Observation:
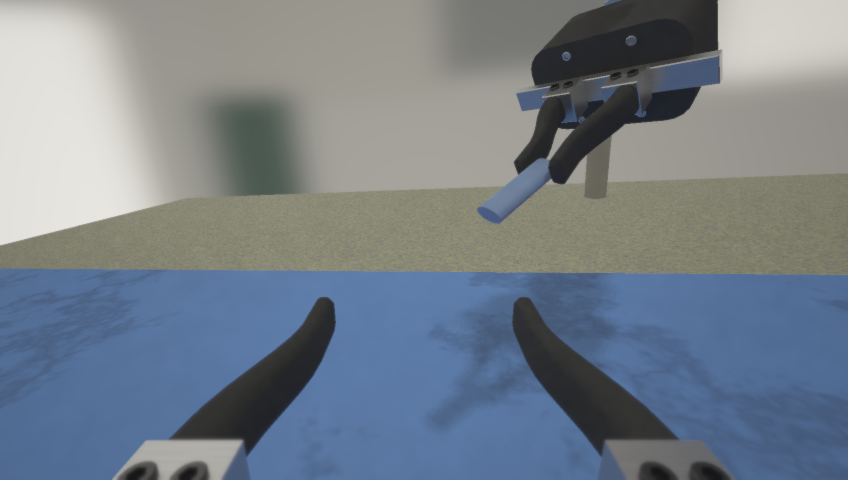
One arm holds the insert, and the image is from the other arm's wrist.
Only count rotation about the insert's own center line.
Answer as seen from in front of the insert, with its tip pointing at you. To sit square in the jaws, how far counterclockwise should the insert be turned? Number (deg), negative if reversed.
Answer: 14
